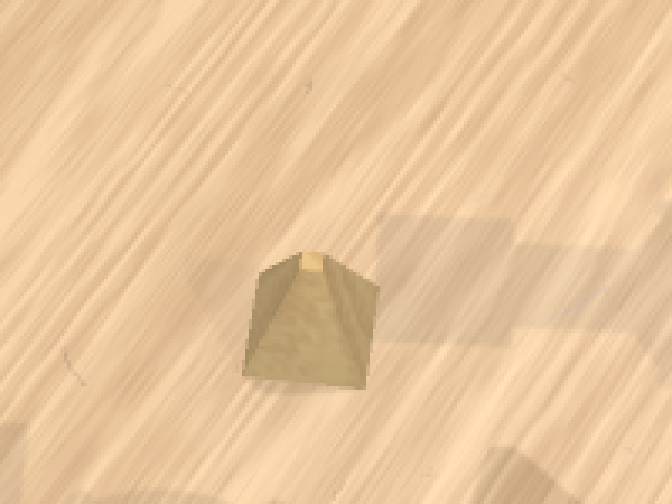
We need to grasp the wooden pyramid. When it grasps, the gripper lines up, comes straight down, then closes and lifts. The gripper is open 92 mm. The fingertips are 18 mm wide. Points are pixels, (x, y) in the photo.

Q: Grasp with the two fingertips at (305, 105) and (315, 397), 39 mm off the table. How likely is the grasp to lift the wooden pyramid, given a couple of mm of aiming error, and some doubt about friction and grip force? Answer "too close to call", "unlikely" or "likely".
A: unlikely
